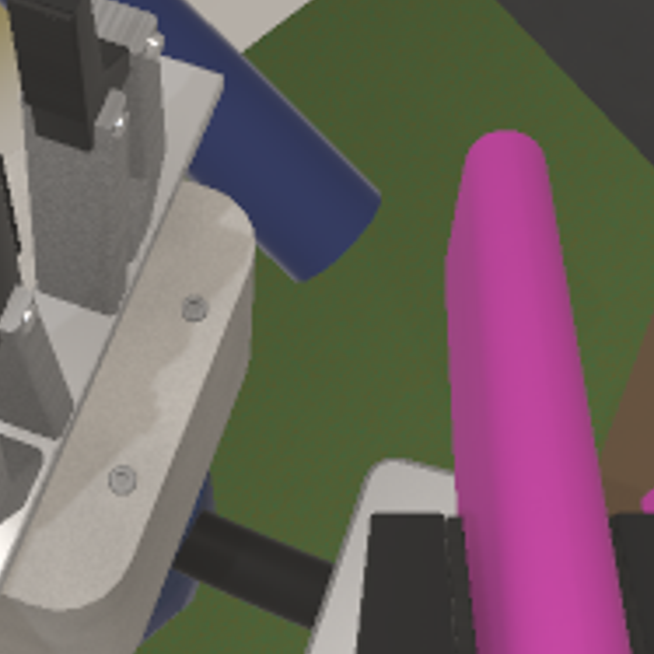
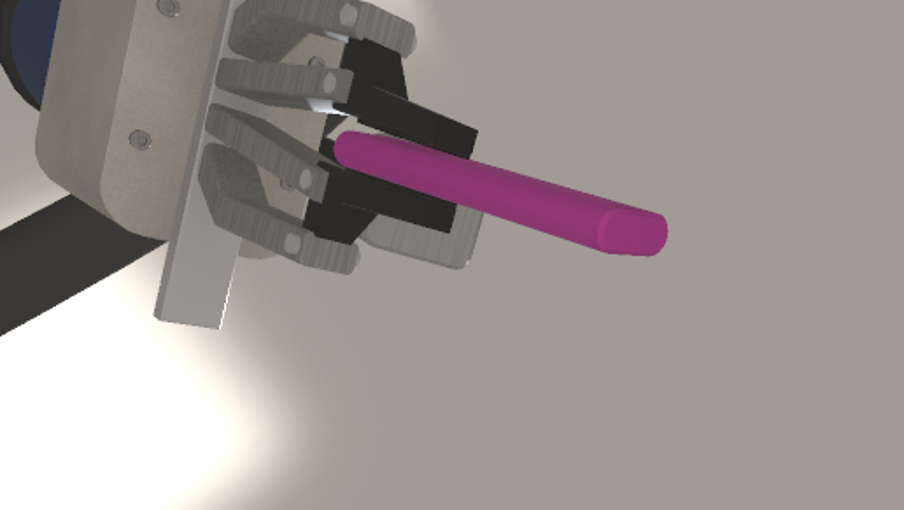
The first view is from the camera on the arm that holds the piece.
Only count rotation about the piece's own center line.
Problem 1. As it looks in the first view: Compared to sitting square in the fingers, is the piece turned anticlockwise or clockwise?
clockwise

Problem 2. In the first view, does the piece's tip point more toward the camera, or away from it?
away

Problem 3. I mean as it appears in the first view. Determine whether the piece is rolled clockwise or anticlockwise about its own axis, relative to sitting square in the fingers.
clockwise

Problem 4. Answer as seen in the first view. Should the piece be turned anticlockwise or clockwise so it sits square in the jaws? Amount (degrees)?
anticlockwise, 8.8°

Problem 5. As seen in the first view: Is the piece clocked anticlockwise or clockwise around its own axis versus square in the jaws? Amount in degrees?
clockwise, 8.8°
